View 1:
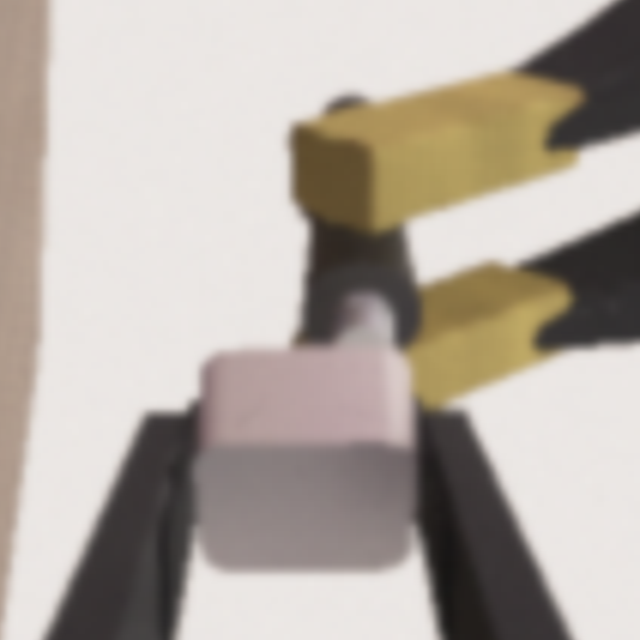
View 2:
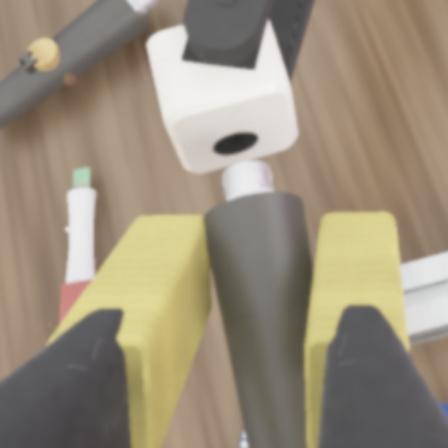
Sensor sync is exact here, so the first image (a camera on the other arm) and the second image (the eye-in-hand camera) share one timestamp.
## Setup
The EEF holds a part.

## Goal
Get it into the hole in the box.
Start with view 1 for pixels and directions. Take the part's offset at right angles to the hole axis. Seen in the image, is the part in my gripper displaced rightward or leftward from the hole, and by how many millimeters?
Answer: Rightward, 10 mm
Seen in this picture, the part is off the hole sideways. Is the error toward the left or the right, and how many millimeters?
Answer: Toward the right, 10 mm
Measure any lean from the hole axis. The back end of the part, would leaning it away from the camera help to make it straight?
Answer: No
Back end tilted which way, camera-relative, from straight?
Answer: Away from the camera.
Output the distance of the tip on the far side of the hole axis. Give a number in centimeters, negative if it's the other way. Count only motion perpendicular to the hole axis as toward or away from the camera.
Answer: 0.0
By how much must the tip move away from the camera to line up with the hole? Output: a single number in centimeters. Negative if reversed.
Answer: 0.0
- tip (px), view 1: (363, 350)
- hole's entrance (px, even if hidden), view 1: (278, 413)
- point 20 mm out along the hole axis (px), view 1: (278, 303)
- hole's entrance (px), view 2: (235, 143)
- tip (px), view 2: (246, 171)
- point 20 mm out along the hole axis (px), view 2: (265, 252)
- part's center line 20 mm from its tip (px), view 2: (267, 297)
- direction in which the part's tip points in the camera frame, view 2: [-0.22, -0.83, 0.51]
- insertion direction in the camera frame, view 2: [-0.30, -0.81, 0.50]
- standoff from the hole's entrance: 1.0 cm
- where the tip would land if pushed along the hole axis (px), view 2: (230, 115)
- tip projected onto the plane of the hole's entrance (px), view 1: (366, 408)
